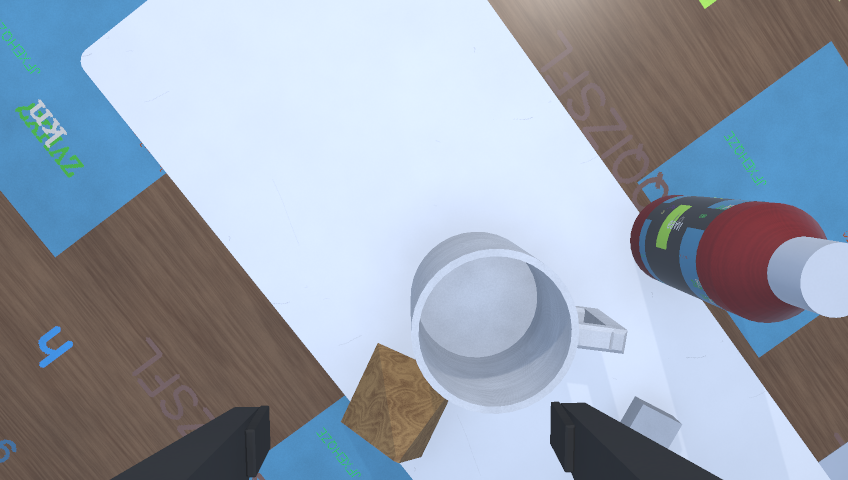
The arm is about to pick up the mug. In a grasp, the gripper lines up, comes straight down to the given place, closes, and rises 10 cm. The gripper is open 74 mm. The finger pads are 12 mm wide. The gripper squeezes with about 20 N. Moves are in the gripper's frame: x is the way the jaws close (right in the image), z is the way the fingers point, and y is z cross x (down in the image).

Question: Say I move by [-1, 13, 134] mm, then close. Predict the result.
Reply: It's held firmly, and lifts cleanly.

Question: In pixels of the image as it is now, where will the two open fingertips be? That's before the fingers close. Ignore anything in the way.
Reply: [330, 340] and [485, 339]

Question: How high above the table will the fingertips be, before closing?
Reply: 74 mm

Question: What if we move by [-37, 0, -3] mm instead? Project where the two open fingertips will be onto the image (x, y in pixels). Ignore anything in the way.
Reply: [120, 433] and [409, 429]

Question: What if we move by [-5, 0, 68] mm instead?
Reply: [296, 352] and [495, 350]

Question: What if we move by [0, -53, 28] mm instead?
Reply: [285, 217] and [532, 215]
